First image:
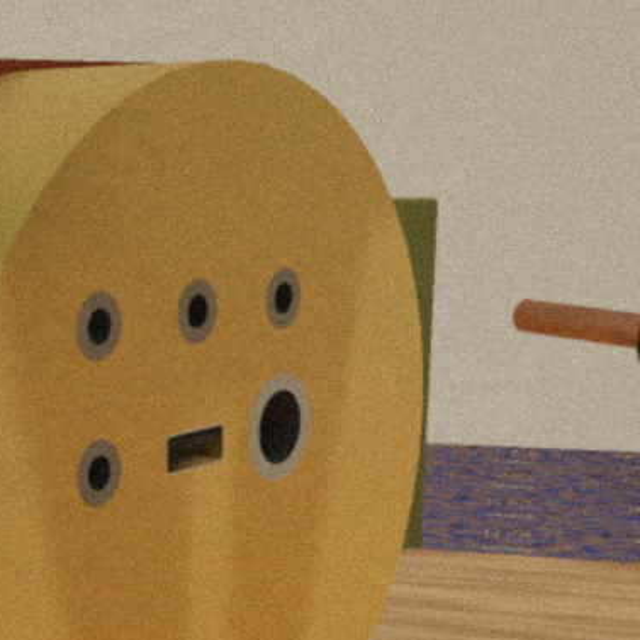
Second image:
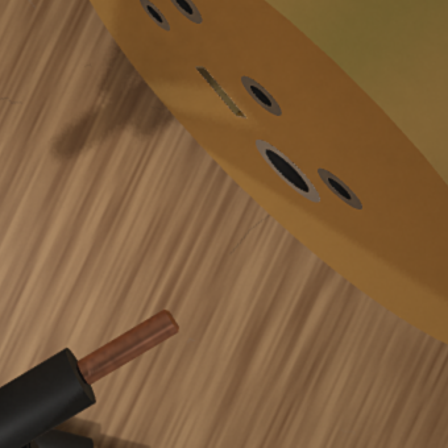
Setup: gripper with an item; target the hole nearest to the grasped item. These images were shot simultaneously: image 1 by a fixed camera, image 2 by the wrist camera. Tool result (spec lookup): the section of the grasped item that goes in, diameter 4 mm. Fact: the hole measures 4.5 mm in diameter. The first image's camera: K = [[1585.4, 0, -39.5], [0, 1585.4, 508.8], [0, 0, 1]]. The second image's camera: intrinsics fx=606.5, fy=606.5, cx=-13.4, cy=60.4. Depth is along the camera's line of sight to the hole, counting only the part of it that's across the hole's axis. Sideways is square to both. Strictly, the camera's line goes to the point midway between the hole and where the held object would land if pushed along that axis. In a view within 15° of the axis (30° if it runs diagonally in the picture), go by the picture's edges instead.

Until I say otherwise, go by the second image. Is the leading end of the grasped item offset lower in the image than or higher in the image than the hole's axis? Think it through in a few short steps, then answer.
Tip at [174, 318], hole at [339, 188]
Gap along the axis ≈ 34.5 mm
Pushed straight in, it lands at [335, 184]
Its miss has a component of 5.6 px toward the top of the picture
Scale that way ≈ 6.96 px/mm
Offset = 5.6 / 6.96 = 0.8 mm
Answer: Higher

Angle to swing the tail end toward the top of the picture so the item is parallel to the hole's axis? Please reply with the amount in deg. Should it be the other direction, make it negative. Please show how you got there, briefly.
Tip at [174, 318]
30 mm back along its center line: [19, 411]
If it were straight, that would be at [33, 435]
The difference has a component of 28.2 px toward the top of the picture
At about 6.83 px/mm, that's 28.2 / 6.83 = 4.1 mm
Its tail end leans asin(4.1 / 30) = 8° that way, so its tip points toward the bottom of the picture
Answer: -8

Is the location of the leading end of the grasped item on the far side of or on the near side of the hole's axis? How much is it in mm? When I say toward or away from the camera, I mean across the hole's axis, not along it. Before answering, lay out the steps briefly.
The second image: tip at [174, 318], hole at [339, 188]
The first image: tip at [519, 314], hole at [283, 298]
Let g be the gap along the axis, d the offset away from the second image's camera, and s the offset downward in the second image
s ≈ -0.8 mm
In the second image it looks 33.1 mm out along the axis: 0.96 g + 0.26 d = 33.1
In the first image it looks 0.1 mm across the axis (down is positive): 0.83 d - 0.56 s = 0.1
Solving: g = 34.6 mm, d = -0.4 mm
Answer: 0.4 mm to the near side
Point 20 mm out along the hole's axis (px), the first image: [415, 307]
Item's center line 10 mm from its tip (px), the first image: [594, 325]
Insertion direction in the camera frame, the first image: [-0.71, -0.15, 0.69]
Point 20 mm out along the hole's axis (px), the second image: [245, 266]
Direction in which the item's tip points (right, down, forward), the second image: [0.84, -0.53, -0.05]
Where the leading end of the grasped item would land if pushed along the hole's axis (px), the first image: [279, 298]
